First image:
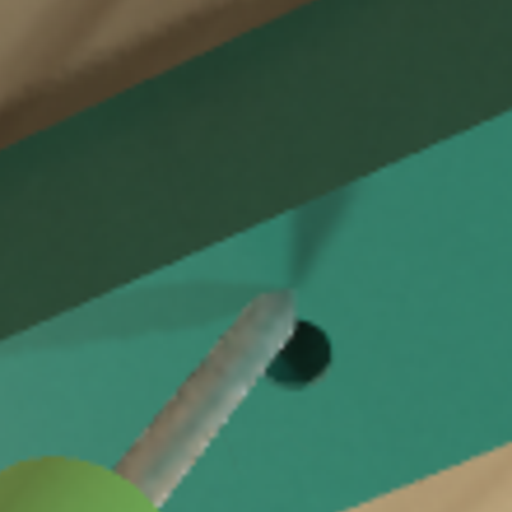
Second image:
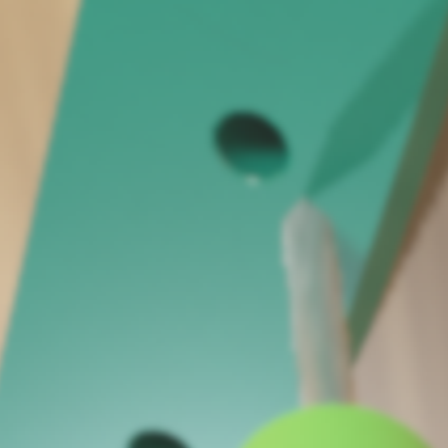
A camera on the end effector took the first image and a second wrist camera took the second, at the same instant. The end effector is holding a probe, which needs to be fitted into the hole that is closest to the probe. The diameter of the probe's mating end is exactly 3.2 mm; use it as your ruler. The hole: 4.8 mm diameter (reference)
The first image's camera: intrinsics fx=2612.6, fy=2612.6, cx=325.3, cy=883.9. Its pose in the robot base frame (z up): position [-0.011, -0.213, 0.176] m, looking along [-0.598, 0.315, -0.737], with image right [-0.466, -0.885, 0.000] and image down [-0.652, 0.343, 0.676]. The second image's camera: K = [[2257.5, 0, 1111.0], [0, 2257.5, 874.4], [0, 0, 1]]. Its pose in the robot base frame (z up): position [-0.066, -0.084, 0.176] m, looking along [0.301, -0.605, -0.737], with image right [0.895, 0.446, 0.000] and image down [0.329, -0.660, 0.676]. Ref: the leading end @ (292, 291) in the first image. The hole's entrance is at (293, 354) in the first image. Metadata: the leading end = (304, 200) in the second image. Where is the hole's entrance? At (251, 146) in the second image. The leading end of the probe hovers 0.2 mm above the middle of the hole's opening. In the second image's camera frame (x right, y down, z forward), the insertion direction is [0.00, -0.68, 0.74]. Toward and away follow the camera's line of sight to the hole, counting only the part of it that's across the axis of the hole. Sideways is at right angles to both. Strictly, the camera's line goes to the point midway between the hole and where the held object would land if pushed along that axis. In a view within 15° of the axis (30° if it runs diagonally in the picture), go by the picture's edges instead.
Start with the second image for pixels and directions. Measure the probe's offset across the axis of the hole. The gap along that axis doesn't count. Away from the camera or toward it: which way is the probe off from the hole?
away
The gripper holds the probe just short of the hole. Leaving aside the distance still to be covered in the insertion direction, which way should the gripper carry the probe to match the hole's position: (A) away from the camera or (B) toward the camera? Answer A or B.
B
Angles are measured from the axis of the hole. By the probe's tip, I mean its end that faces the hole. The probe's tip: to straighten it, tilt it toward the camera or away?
Toward, by 13°.
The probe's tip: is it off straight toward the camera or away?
Away, by 13°.
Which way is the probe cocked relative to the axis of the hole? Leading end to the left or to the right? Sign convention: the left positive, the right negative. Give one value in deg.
13
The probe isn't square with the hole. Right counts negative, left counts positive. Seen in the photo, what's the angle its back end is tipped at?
-13°
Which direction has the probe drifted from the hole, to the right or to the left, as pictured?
It has drifted to the right.
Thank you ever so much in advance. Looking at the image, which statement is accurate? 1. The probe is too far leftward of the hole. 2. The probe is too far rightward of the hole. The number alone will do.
2
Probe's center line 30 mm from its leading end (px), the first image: (141, 481)
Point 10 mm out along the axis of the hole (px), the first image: (292, 440)
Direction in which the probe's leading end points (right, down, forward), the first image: [0.26, -0.52, 0.81]
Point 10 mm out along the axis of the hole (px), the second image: (208, 214)
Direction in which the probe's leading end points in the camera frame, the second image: [-0.31, -0.63, 0.72]
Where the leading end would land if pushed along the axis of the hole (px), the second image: (305, 199)
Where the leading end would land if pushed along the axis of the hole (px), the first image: (292, 289)
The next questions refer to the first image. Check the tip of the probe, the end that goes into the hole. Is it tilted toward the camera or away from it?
Away from it
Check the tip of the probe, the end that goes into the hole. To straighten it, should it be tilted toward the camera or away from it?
Toward the camera
